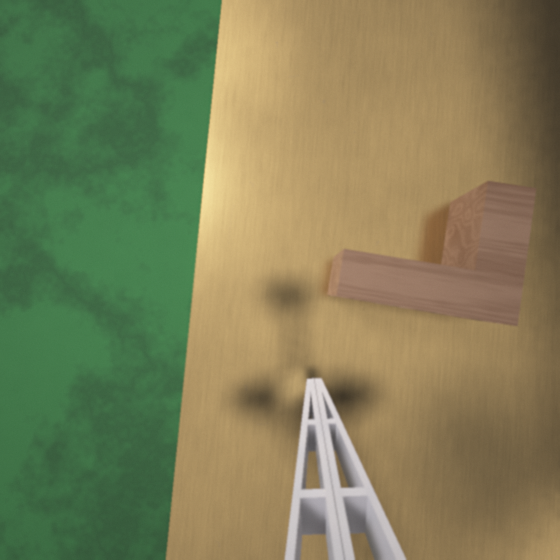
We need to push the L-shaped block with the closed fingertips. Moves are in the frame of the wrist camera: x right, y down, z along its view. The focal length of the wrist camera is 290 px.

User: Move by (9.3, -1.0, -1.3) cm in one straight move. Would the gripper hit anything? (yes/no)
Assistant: no

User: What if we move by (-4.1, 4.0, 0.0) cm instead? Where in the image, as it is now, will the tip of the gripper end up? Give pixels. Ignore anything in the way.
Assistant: (225, 475)
